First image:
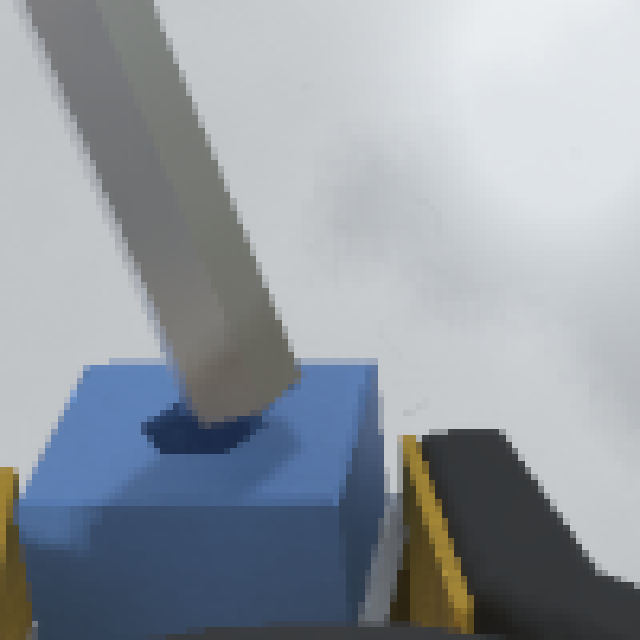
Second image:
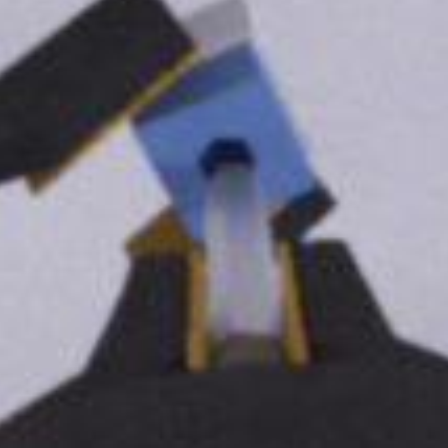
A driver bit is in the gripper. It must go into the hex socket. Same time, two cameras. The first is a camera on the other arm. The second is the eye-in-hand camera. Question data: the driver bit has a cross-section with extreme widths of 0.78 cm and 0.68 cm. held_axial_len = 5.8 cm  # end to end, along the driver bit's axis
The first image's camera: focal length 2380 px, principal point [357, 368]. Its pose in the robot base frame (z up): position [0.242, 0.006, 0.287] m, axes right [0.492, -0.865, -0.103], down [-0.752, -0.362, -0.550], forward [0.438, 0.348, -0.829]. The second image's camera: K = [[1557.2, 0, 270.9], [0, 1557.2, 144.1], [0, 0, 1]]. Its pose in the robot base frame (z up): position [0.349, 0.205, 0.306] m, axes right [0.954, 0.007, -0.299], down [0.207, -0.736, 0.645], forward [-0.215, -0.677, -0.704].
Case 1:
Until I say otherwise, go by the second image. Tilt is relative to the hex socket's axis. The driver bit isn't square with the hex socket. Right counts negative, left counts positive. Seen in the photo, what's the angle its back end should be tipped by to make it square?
-3.0°

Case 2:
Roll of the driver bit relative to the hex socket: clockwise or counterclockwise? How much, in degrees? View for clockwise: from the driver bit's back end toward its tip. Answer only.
0.6° clockwise

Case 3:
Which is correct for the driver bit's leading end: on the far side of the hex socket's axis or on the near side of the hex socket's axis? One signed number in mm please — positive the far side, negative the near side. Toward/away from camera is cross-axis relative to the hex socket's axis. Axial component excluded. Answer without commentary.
3.1

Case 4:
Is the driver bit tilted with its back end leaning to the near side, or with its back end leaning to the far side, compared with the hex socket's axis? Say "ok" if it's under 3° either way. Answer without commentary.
near side

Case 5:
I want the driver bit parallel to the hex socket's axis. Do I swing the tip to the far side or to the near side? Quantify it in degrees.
14.7° to the near side
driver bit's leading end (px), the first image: [246, 398]
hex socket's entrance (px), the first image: [203, 426]
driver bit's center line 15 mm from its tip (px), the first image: [156, 180]
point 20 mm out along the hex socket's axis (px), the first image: [166, 123]
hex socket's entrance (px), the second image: [226, 161]
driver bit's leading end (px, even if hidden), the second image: [234, 189]
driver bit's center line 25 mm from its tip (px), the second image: [239, 251]
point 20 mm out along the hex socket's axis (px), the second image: [248, 242]
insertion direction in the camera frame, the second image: [-0.15, -0.48, 0.86]
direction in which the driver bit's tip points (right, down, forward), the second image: [-0.05, -0.26, 0.96]
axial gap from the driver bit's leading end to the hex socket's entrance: 2.2 mm
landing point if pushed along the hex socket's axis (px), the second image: [232, 180]
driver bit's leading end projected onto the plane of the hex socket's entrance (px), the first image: [249, 429]

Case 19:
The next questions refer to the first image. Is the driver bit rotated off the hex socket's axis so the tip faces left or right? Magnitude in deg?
14.6° right

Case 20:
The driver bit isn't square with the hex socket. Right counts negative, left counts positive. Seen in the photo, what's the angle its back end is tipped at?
14.6°
